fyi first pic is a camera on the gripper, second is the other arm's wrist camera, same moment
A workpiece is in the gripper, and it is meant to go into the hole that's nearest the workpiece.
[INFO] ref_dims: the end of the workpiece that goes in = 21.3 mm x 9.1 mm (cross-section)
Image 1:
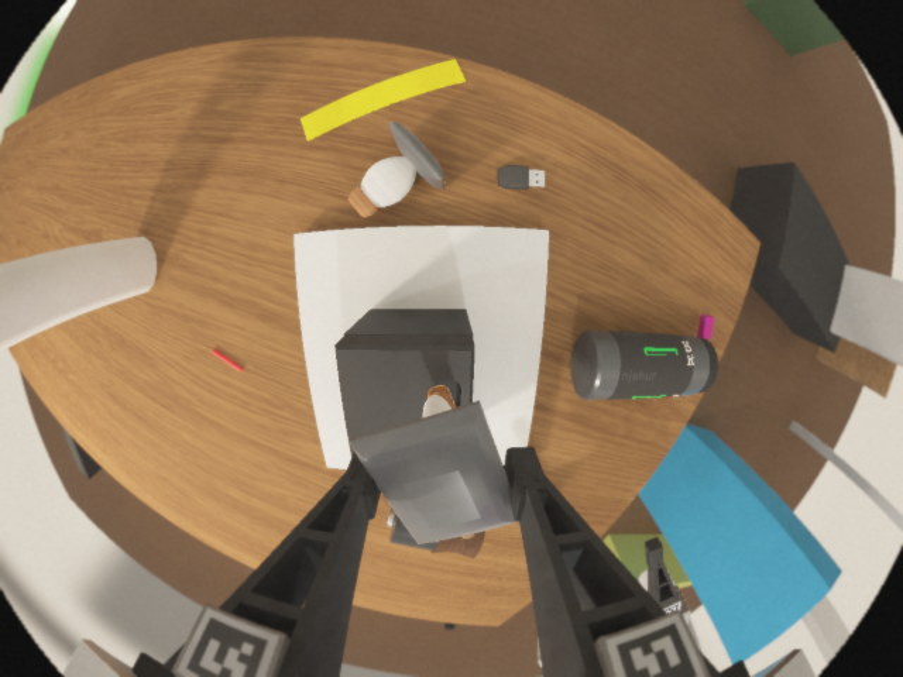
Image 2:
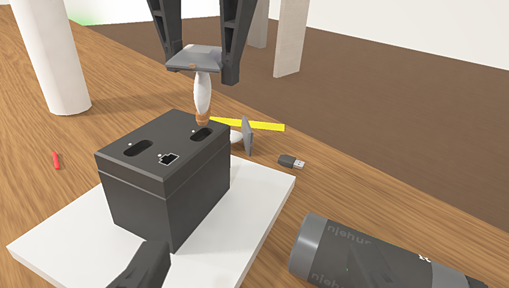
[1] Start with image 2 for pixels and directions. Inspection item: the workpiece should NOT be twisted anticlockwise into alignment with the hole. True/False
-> True
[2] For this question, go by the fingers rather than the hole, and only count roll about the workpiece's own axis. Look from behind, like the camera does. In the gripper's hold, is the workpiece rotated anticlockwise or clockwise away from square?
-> It's rotated anticlockwise by 21 degrees.
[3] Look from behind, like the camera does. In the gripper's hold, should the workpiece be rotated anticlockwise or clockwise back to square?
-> It should be rotated clockwise by 21 degrees.
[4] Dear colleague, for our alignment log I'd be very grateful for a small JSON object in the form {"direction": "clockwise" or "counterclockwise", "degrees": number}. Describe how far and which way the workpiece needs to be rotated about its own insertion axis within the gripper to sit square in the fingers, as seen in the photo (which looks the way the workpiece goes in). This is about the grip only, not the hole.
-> {"direction": "clockwise", "degrees": 21}
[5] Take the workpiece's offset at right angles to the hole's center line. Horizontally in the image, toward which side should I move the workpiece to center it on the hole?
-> The left.
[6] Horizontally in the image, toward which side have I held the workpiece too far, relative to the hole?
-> The right.
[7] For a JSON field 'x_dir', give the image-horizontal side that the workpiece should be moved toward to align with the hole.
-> left
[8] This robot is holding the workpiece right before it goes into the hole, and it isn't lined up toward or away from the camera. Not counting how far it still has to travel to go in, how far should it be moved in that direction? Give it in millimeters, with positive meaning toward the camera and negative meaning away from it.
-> +6 mm
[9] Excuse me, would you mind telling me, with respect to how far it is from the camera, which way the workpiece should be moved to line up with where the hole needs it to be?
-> Nearer the camera
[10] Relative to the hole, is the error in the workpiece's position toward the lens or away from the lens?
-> Away from the lens
